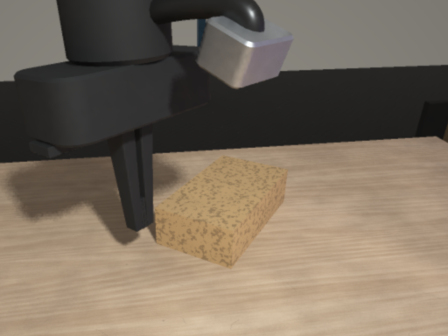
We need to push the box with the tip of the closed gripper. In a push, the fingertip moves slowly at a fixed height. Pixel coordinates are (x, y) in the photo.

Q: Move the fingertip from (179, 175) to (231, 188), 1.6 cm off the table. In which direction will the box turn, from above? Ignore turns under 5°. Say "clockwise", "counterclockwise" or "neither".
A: clockwise
